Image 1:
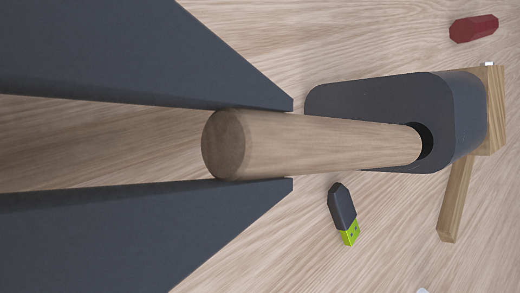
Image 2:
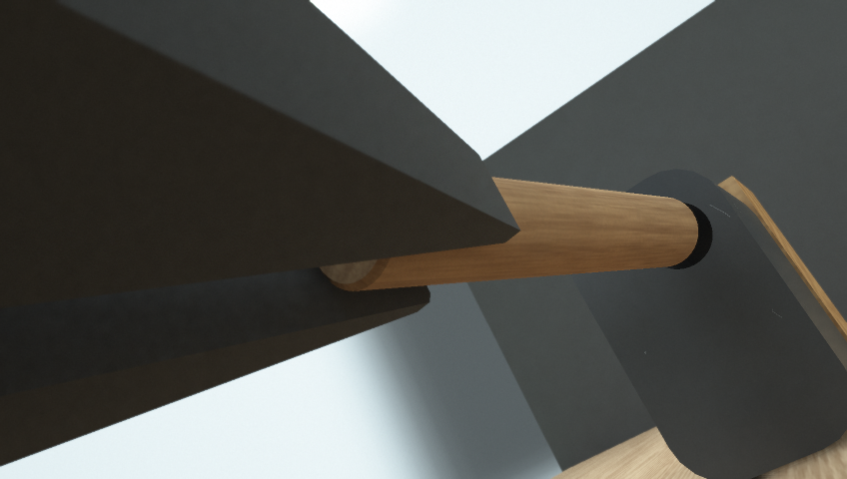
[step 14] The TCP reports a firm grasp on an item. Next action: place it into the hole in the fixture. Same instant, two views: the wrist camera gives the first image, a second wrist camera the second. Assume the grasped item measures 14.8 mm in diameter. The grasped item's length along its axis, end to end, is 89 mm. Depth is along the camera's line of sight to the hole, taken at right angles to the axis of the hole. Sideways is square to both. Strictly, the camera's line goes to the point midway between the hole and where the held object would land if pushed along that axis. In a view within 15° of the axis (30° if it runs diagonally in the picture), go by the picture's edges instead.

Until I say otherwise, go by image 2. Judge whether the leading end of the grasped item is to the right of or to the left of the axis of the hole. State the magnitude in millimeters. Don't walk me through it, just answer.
0 mm
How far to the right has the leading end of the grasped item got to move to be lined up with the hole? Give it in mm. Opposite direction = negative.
0
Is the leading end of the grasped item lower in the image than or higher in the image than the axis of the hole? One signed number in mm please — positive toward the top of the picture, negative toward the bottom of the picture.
0
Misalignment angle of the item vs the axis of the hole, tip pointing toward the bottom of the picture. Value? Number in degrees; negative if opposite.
-4
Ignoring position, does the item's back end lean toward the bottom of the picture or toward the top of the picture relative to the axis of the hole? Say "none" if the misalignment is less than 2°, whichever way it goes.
down
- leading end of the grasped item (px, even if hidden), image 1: [402, 145]
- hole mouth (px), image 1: [413, 141]
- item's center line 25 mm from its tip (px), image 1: [371, 145]
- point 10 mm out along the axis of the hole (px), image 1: [402, 145]
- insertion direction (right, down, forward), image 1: [0.67, -0.15, 0.72]
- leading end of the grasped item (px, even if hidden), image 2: [664, 232]
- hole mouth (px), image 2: [676, 235]
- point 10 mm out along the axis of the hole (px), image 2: [664, 231]
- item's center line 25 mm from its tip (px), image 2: [609, 231]
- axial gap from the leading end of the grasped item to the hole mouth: 10 mm
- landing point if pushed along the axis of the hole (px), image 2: [676, 235]
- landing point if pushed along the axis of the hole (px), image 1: [413, 141]
